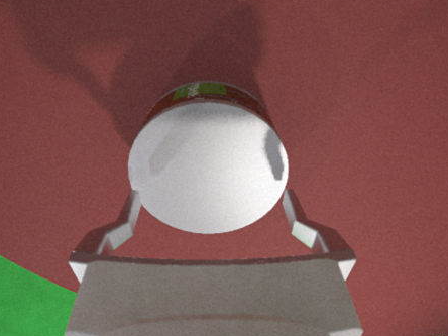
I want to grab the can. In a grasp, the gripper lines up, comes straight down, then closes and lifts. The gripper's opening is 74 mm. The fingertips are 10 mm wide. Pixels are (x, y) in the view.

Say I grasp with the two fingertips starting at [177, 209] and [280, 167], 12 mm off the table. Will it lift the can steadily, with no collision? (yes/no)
no
